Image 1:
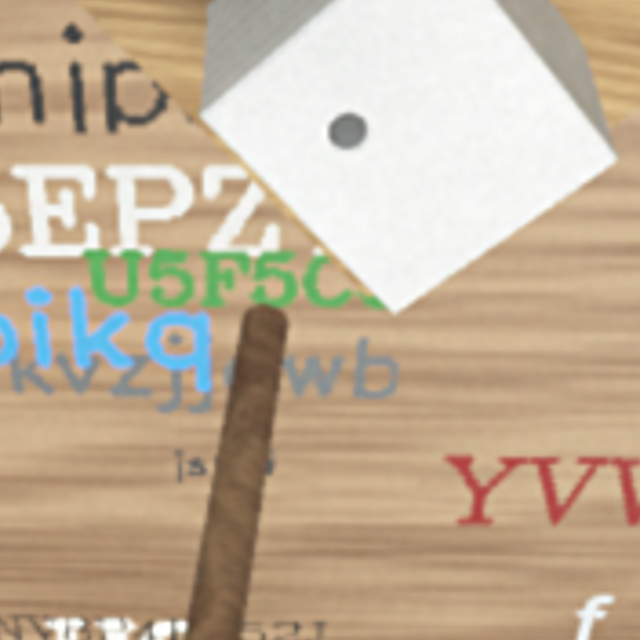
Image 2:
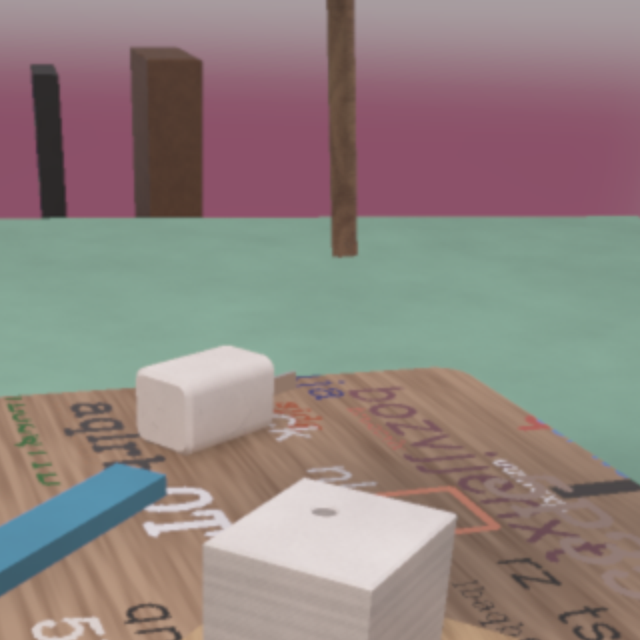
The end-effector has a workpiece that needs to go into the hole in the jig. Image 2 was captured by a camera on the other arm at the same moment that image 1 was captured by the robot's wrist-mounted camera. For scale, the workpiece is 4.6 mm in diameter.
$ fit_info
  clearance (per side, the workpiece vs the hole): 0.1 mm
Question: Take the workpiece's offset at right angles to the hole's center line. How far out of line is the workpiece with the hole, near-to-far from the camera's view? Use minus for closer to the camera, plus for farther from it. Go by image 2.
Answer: +11 mm
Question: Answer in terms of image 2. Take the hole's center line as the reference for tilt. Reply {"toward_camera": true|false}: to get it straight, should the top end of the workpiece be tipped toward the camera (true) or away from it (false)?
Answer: {"toward_camera": true}
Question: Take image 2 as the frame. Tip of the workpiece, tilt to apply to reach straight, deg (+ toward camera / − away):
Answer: -4.2°
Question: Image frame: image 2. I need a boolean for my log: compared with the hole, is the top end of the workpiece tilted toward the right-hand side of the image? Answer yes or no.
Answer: no
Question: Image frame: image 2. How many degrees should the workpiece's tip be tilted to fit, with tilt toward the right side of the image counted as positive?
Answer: -4.9°
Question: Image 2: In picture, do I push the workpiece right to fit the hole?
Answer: No
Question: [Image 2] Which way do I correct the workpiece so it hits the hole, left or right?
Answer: left
